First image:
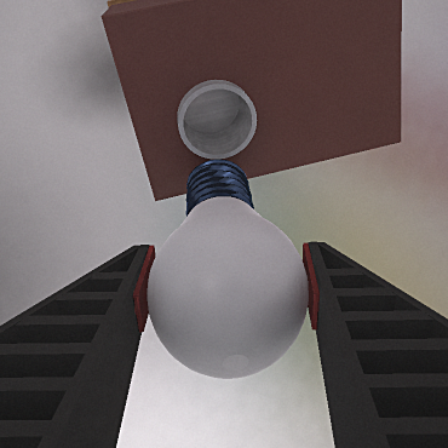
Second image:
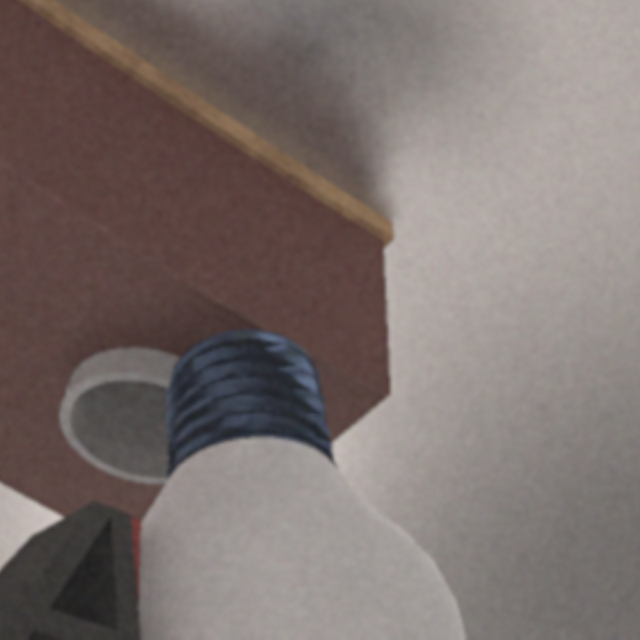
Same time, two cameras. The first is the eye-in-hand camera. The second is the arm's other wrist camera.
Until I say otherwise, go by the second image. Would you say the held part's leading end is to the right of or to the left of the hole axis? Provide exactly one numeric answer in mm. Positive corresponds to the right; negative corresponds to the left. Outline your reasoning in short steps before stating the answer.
Leading end at [243, 382], hole at [142, 431]
Gap along the axis ≈ 1.4 mm
Pushed straight in, it lands at [244, 374]
Its miss has a component of 88.6 px to the right
Scale that way ≈ 8.63 px/mm
Offset = 88.6 / 8.63 = 10.3 mm
Answer: 10.3
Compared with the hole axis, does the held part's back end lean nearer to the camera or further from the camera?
Nearer
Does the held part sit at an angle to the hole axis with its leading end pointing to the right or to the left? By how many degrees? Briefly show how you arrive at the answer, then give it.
Leading end at [243, 382]
30 mm back along its center line: [263, 603]
If it were straight, that would be at [208, 608]
The difference has a component of 52.0 px to the right
At about 11.56 px/mm, that's 52.0 / 11.56 = 4.5 mm
Its back end leans asin(4.5 / 30) = 9° that way, so its leading end points to the left
Answer: Left, 9 degrees
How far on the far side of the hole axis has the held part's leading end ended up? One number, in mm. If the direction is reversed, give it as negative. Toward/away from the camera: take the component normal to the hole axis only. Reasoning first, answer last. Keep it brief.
The second image: leading end at [243, 382], hole at [142, 431]
The first image: leading end at [217, 183], hole at [218, 122]
Let g be the gap along the axis, d the offset away from the second image's camera, and s the offset to the right in the second image
s ≈ 10.3 mm
In the second image it looks -8.1 mm out along the axis: 0.76 g + 0.65 d - 0.04 s = -8.1
In the first image it looks 14.9 mm out along the axis: 0.36 g - 0.91 d + 0.21 s = 14.9
Solving: g = 1.4 mm, d = -13.4 mm
Answer: -13.4
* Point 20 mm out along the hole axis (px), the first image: [231, 153]
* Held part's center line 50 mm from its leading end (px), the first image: [234, 350]
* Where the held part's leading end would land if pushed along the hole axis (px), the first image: [216, 181]
